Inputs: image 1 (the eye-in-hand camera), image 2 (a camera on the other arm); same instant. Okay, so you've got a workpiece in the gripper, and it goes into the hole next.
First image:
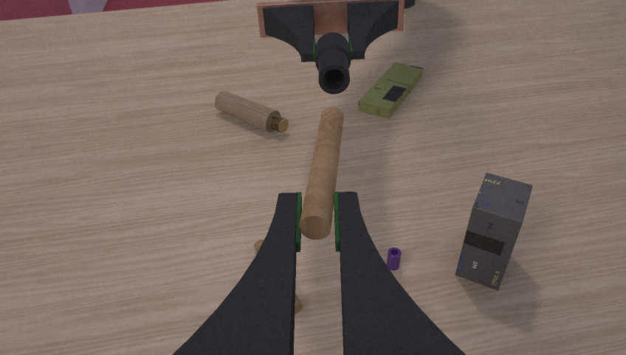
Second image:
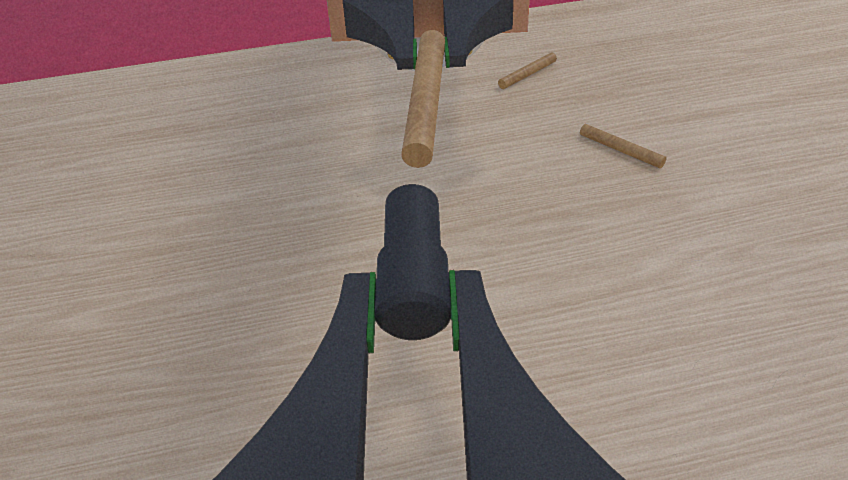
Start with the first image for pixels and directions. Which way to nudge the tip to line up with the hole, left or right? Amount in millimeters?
Right, 2 mm
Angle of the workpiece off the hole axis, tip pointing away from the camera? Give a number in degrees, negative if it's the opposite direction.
+1
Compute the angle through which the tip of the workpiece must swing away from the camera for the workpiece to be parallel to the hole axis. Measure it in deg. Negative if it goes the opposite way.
-1
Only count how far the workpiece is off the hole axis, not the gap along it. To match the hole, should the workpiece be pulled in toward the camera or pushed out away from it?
Pulled in
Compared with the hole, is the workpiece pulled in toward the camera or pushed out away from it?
Pushed out
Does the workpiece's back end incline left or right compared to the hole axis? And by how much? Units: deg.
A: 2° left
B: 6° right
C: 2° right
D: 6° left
D
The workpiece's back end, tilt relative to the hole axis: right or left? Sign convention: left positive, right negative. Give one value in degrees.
+6
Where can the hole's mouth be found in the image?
(334, 79)
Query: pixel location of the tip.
(332, 116)
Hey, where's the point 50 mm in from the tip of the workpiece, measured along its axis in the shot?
(320, 190)
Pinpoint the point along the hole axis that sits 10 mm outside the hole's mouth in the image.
(334, 89)
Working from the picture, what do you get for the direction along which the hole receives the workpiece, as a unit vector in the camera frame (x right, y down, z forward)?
[0.02, -0.59, 0.81]
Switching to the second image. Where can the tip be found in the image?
(416, 155)
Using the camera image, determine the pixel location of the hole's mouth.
(412, 204)
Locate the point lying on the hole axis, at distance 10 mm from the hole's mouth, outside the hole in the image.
(411, 180)
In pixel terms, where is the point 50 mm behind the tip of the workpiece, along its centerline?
(428, 67)
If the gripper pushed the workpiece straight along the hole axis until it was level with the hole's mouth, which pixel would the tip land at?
(418, 215)
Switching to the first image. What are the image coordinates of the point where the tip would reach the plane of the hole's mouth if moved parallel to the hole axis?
(331, 88)
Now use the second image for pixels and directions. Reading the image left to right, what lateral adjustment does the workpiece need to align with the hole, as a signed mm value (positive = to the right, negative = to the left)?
-2 mm
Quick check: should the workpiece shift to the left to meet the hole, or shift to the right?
It should shift to the left.
